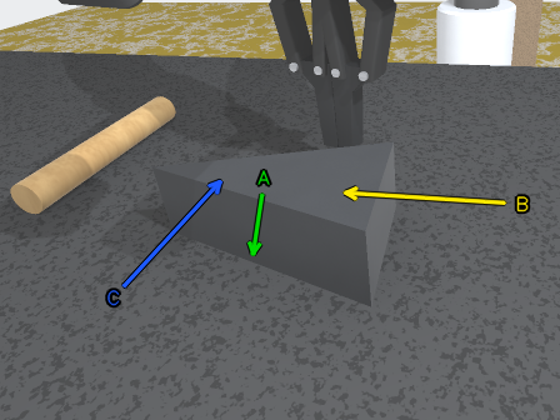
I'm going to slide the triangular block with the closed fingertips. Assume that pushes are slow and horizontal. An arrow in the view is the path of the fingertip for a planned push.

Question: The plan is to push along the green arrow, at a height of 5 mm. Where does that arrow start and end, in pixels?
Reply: From [262, 195] to [253, 253]

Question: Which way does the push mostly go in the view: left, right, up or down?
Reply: down

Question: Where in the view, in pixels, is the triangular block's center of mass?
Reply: [305, 211]

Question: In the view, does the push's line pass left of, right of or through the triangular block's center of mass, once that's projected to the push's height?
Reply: Left of it

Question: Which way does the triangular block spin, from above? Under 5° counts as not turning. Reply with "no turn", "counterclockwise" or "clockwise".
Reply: counterclockwise
